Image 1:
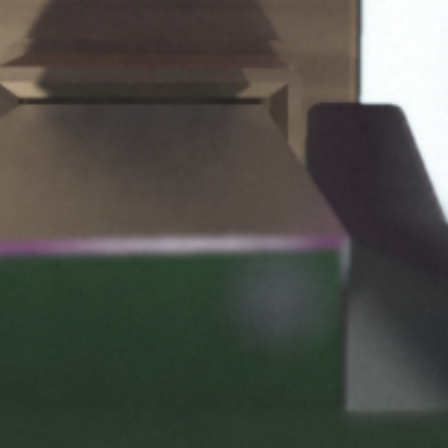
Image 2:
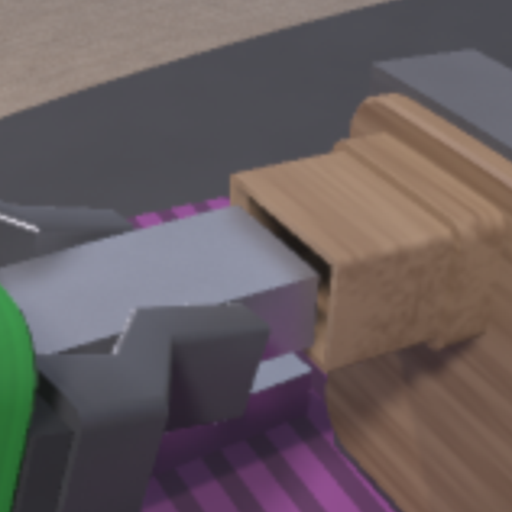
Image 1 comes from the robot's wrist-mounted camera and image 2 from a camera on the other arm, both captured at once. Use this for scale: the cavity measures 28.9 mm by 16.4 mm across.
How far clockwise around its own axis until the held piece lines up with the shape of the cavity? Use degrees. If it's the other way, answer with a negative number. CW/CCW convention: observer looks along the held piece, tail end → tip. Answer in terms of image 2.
0
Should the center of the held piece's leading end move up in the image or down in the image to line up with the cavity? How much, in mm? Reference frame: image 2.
0.3 mm up
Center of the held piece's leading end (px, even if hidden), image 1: (143, 167)
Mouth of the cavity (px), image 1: (145, 169)
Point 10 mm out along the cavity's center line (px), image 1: (141, 186)
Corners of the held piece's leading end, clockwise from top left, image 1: (25, 108), (258, 108), (257, 225), (25, 228)
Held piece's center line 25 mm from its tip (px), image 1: (131, 214)
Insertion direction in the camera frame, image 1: [-0.13, -0.06, 0.99]
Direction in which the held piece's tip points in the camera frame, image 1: [-0.13, -0.05, 0.99]
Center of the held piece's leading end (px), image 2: (277, 272)
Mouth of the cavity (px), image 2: (277, 270)
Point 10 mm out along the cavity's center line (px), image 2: (228, 283)
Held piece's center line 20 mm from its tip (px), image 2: (175, 301)
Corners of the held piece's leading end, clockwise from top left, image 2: (241, 207), (319, 275), (314, 341), (239, 270)
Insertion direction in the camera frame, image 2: [0.88, -0.32, 0.34]
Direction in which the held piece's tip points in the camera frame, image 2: [0.88, -0.33, 0.34]
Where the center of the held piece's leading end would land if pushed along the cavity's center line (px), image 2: (278, 272)
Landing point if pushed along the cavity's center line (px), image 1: (143, 167)
